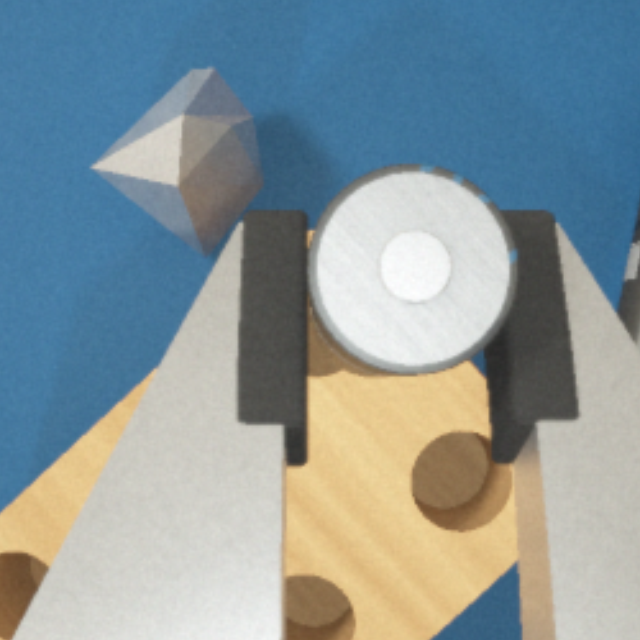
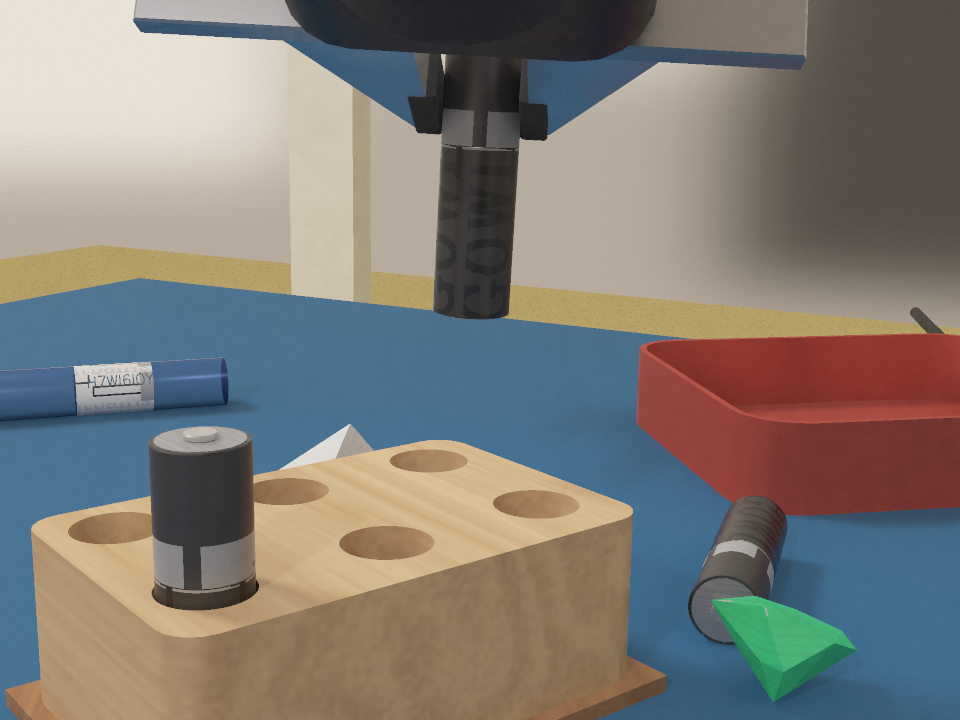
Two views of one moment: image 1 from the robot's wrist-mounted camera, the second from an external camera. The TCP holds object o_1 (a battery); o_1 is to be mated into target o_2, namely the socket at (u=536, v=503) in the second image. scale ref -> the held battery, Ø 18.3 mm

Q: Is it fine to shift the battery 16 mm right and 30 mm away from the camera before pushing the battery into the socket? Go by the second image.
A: No. That move goes the wrong way. Tilt the battery's back end 2 degrees left, pivoting on its tip. Shift the battery 16 mm right and 30 mm toward the camera. Then guide it straight in.
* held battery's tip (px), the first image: [371, 316]
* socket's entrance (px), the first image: [461, 481]
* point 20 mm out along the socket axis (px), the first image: [474, 493]
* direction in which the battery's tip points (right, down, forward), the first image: [0.00, 0.13, 0.99]
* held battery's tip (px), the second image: [470, 312]
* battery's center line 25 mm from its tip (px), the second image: [476, 208]
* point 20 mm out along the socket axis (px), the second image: [538, 417]
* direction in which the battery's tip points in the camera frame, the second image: [-0.06, 0.97, 0.22]
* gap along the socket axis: 38 mm
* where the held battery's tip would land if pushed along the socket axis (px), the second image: [468, 463]
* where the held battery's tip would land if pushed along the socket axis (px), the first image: [369, 330]
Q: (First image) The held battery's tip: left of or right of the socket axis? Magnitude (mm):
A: 17 mm left
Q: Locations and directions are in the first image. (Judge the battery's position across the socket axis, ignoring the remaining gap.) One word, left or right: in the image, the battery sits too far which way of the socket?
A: left
